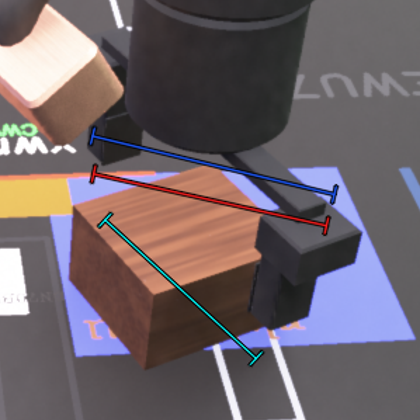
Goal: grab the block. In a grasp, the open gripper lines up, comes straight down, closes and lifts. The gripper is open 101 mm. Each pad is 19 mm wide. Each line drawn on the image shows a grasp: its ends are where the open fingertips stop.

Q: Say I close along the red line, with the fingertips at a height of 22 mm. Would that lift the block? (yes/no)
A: no
